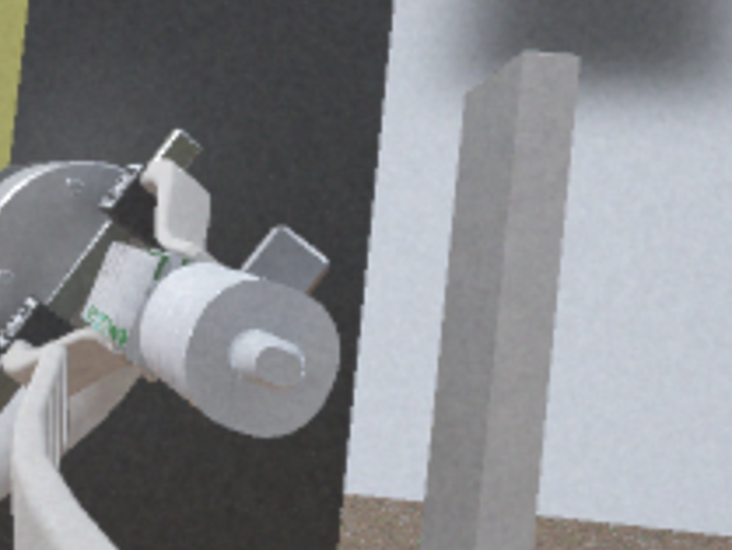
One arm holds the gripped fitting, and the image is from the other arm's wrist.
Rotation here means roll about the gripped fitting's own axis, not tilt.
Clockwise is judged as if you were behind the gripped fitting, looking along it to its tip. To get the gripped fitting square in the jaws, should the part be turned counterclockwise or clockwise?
Counterclockwise

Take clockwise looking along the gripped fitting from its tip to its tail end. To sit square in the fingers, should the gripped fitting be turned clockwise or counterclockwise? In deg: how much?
15 degrees clockwise

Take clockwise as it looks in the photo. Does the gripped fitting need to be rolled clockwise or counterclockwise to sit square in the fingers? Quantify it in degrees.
15 degrees clockwise

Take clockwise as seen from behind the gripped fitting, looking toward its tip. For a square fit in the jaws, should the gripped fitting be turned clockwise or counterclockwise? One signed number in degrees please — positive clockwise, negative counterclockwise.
-15
